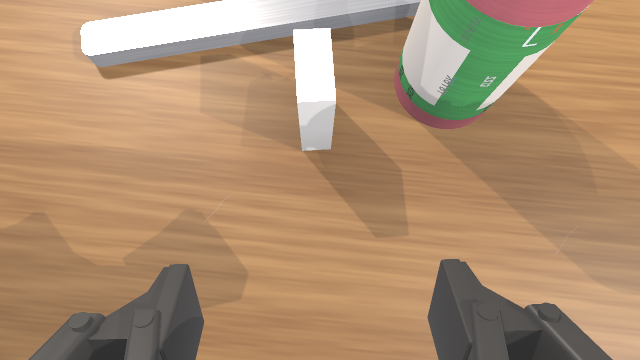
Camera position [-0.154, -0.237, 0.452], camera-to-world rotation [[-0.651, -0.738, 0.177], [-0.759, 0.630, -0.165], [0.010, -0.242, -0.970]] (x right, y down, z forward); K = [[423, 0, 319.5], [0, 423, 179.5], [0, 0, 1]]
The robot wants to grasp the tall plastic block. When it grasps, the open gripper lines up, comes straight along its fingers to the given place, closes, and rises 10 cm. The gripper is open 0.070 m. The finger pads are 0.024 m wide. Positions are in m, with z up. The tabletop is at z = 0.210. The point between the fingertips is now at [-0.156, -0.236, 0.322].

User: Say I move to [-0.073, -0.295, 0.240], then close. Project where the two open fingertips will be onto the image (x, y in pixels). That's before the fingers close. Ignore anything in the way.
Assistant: [235, 97] and [364, 95]

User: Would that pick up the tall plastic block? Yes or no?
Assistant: Yes
